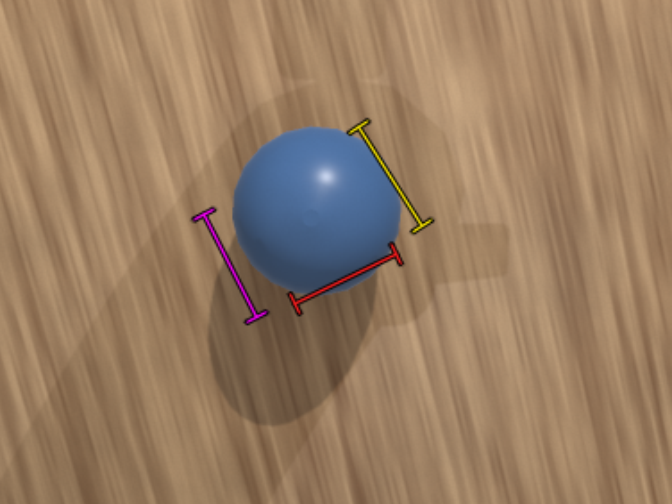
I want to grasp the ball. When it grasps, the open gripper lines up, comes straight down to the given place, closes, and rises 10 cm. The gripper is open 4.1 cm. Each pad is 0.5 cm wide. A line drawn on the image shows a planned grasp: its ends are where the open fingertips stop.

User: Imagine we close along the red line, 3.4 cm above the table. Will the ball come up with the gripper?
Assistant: No
